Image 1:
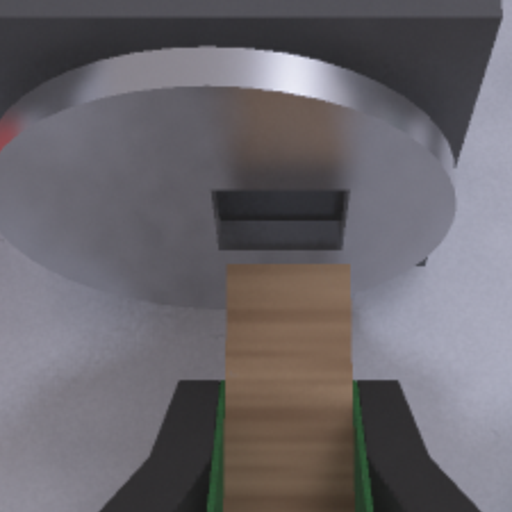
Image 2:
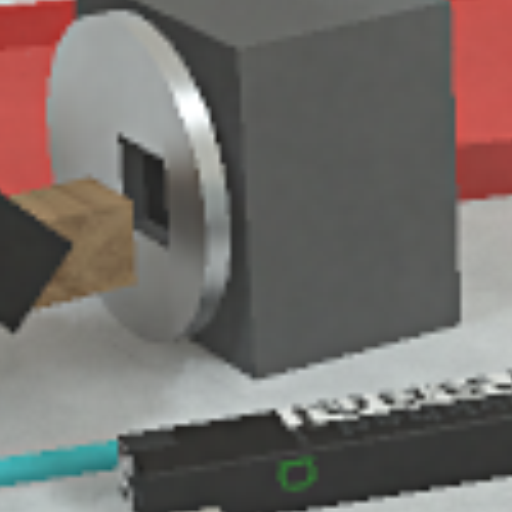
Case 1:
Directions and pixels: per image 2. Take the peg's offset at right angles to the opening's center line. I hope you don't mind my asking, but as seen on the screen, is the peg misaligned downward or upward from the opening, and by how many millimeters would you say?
Downward, 6 mm
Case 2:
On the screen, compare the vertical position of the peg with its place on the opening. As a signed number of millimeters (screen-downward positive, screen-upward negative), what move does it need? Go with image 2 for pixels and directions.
-6 mm
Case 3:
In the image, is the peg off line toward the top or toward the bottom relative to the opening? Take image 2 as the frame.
Toward the bottom
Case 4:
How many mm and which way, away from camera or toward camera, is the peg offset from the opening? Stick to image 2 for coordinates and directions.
1 mm away from the camera.
